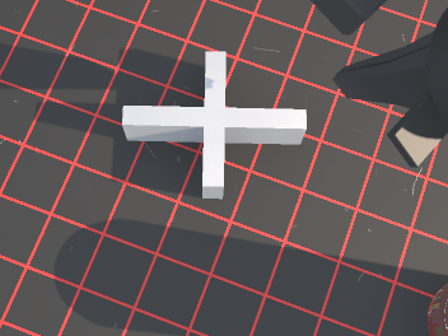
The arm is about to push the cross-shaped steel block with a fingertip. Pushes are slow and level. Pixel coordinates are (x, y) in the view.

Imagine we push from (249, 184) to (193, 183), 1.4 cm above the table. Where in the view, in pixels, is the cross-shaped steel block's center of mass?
(214, 125)

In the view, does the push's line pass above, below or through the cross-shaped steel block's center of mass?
Below it

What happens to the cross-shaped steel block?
It slides, and turns clockwise by about 25° (seen from above).
